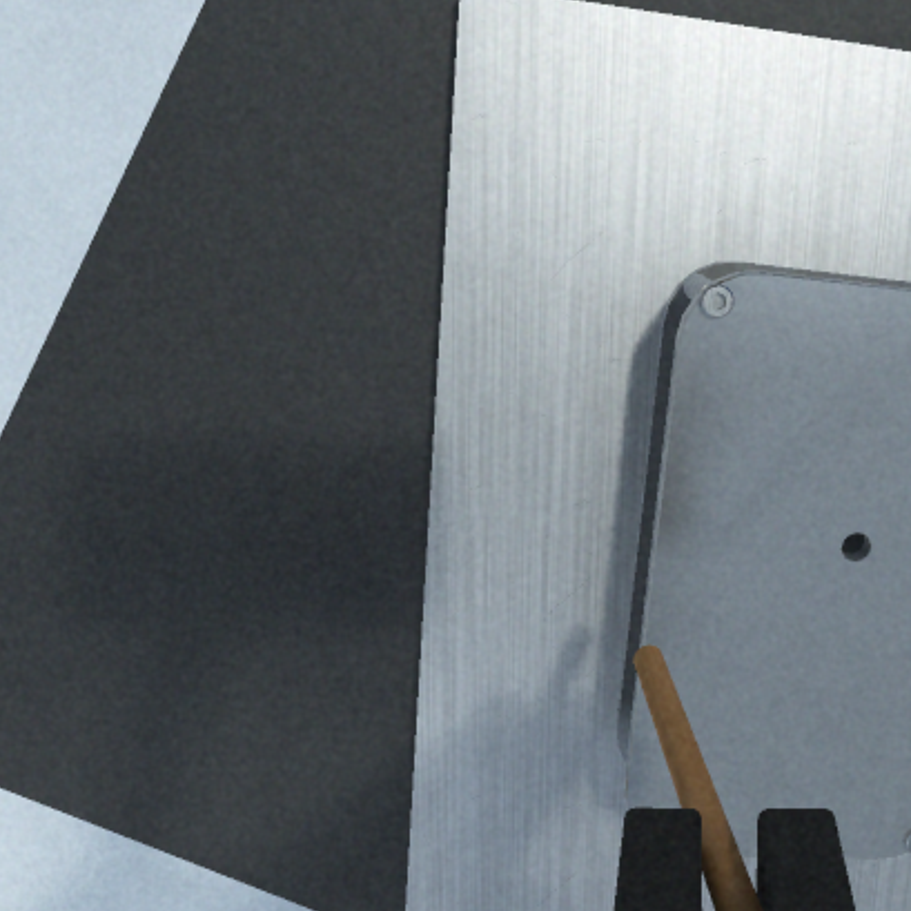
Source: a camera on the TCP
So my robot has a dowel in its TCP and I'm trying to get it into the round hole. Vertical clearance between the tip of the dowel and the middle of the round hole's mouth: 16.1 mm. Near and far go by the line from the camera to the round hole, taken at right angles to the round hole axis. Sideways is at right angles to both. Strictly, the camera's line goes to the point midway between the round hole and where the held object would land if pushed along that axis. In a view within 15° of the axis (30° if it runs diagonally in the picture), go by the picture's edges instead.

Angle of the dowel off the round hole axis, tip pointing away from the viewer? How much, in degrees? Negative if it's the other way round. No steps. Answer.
-2
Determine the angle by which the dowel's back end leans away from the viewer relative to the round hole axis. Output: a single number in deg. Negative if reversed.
+2
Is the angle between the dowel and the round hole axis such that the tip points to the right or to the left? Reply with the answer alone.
left
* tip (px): (648,658)
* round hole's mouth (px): (856,547)
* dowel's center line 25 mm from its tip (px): (675,735)
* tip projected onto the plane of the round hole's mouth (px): (640,620)
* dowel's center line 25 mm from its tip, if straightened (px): (663,734)
